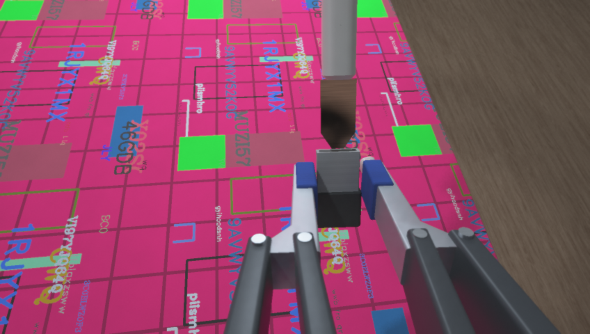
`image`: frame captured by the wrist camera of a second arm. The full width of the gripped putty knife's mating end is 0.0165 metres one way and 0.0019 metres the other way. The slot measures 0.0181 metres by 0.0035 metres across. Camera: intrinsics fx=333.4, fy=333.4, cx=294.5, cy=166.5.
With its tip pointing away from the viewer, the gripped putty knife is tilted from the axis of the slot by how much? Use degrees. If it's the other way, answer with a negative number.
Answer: -1
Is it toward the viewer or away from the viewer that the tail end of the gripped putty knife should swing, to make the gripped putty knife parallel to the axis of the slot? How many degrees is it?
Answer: 1° toward
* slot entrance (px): (337, 150)
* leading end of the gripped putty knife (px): (337, 148)
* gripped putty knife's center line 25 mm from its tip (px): (338, 96)
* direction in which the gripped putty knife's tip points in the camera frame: [0.03, 0.95, 0.31]
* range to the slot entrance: 16.4 cm
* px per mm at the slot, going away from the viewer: 0.6
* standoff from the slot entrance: 1.0 mm
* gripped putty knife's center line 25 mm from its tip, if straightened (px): (338, 96)
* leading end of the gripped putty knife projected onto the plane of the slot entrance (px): (337, 150)
